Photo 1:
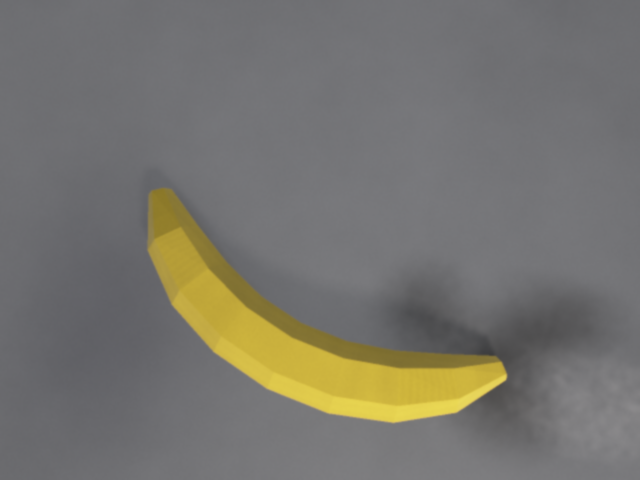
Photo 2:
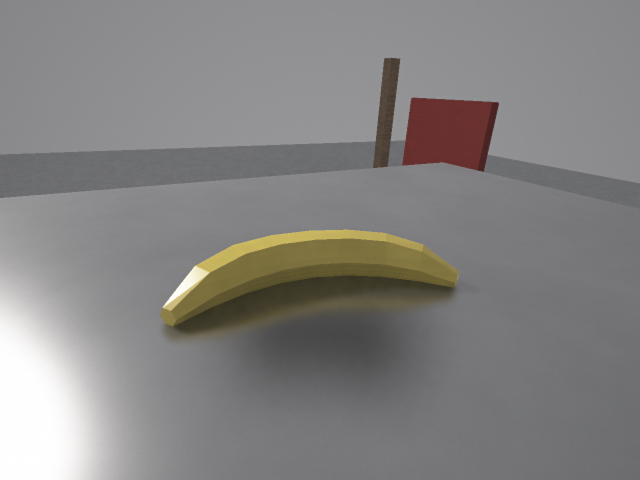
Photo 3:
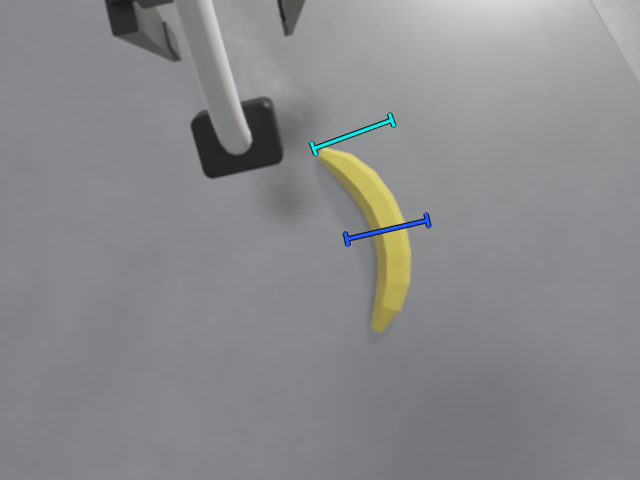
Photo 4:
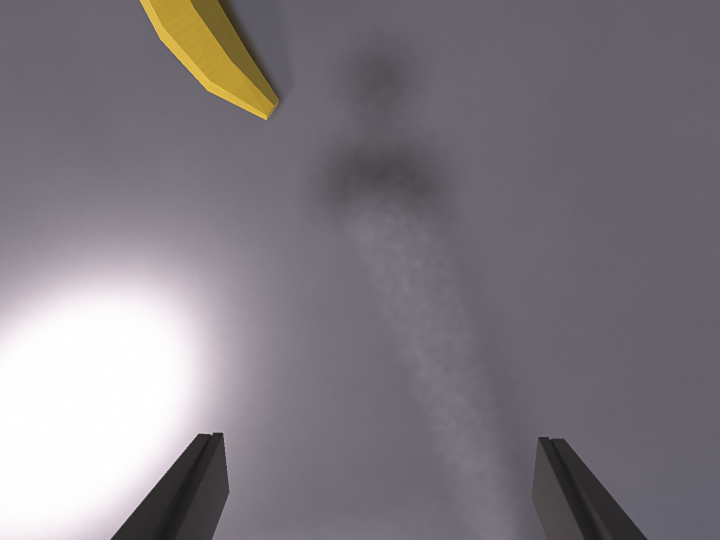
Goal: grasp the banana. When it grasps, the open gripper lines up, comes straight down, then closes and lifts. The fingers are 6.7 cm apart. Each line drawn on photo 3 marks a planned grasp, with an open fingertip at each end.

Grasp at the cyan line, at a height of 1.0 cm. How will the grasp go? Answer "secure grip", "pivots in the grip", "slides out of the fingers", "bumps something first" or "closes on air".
slides out of the fingers
